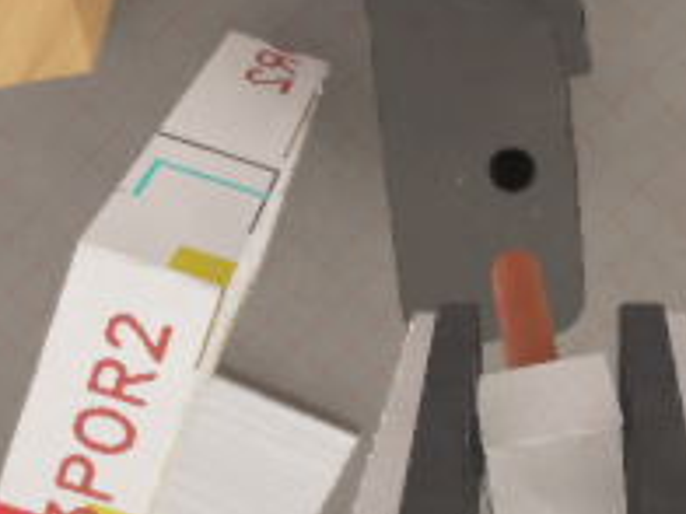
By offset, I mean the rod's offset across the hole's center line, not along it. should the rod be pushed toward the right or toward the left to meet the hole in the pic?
toward the left
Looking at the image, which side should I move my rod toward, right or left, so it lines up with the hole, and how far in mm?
Left, 1.4 mm
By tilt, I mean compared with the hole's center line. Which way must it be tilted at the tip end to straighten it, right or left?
right
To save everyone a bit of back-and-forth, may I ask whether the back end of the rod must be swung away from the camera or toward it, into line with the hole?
Away
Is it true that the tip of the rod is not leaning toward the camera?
Yes
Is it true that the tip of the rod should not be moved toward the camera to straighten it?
No
